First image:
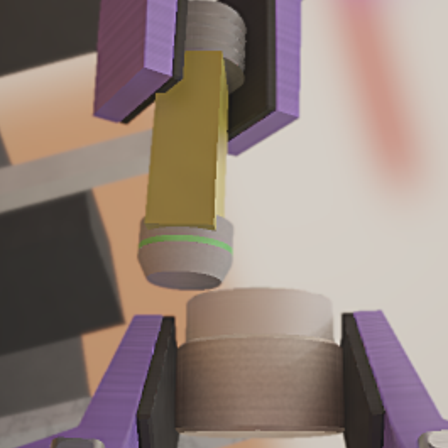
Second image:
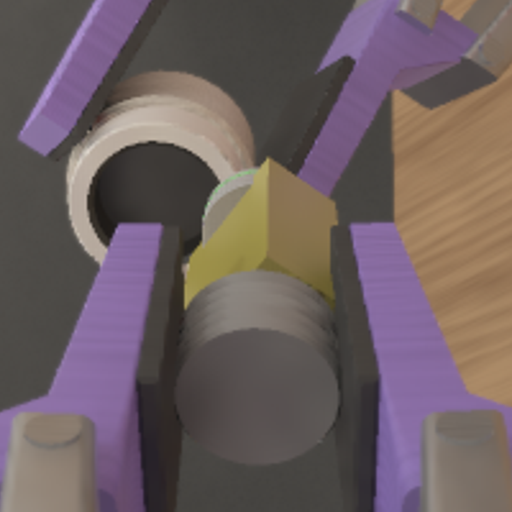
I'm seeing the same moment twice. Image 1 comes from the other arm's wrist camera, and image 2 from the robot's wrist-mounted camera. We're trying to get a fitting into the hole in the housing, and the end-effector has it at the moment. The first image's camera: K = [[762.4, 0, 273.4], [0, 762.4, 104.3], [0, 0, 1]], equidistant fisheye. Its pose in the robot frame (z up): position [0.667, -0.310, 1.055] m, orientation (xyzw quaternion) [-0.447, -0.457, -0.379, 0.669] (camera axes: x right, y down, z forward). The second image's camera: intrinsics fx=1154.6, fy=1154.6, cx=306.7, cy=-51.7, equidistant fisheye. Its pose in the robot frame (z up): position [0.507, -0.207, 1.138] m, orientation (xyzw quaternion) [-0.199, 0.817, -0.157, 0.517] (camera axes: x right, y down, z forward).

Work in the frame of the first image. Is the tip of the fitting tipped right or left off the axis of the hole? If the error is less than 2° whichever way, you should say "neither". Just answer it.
neither
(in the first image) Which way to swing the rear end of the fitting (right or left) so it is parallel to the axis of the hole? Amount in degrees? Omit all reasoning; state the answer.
1.0° left
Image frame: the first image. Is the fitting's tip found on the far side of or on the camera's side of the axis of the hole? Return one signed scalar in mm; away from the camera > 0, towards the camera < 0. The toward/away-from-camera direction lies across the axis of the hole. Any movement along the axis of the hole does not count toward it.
-8.2
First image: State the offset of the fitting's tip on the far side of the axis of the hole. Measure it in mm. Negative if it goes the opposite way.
-8.2
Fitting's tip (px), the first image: (183, 281)
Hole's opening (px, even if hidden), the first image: (259, 303)
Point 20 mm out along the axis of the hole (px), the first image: (259, 201)
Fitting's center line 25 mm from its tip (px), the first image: (191, 150)
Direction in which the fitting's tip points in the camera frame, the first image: [-0.01, 0.88, -0.48]
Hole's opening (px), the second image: (156, 206)
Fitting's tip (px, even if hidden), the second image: (262, 211)
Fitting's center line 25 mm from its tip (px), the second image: (260, 284)
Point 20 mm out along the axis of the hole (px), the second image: (144, 262)
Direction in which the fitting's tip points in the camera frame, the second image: [-0.03, -0.16, 0.99]
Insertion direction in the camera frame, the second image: [-0.05, -0.16, 0.99]
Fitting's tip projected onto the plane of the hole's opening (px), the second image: (262, 207)
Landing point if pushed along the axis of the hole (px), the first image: (183, 291)
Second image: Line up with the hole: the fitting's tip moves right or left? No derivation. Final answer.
Left
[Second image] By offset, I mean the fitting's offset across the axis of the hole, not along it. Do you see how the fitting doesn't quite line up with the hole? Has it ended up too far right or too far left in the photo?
It's ended up too far right.
